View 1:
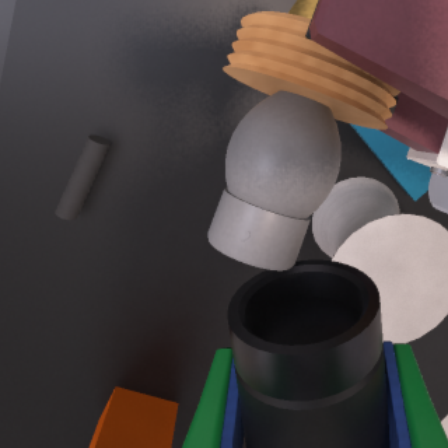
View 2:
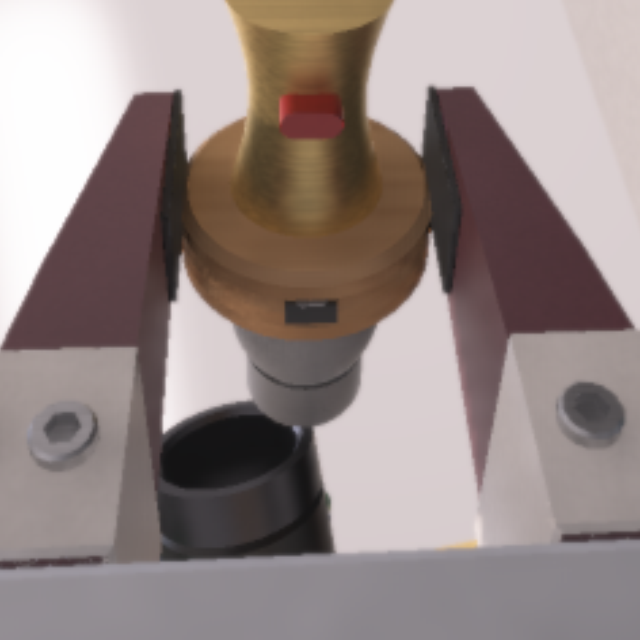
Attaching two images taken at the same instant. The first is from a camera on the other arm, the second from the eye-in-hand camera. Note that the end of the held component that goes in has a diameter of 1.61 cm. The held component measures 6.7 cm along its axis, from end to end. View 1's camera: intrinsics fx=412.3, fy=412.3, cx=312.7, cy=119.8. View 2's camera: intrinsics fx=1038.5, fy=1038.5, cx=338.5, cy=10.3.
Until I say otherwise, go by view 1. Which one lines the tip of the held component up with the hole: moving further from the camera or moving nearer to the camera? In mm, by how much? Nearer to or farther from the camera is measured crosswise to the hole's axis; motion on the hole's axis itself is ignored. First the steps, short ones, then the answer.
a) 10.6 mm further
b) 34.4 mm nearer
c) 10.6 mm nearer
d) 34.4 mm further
View 1: tip at (250, 251), hole at (303, 298)
View 2: tip at (303, 379), hole at (228, 445)
Let g be the gap along the axis, d the offset away from view 1's camera, and s the offset to the right in view 1
s ≈ -7.7 mm
In view 1 it looks 8.7 mm out along the axis: 0.84 g + 0.55 d + 0.04 s = 8.7
In view 2 it looks 12.0 mm across the axis (right is positive): 0.98 d - 0.21 s = 12.0
Solving: g = 3.8 mm, d = 10.6 mm
So: c
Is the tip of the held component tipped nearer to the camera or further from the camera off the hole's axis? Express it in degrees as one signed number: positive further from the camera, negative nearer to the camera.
-11
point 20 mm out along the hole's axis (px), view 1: (290, 174)
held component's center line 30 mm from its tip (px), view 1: (308, 91)
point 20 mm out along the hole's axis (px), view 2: (202, 305)
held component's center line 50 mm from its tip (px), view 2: (307, 105)
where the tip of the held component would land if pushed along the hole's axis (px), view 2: (308, 404)
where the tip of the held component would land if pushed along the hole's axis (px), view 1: (253, 271)
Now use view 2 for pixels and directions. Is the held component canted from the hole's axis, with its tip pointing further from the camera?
yes
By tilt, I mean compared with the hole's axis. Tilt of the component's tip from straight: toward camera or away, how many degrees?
Away, 28°
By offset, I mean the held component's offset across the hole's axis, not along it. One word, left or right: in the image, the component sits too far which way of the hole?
right
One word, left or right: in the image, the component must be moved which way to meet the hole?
left
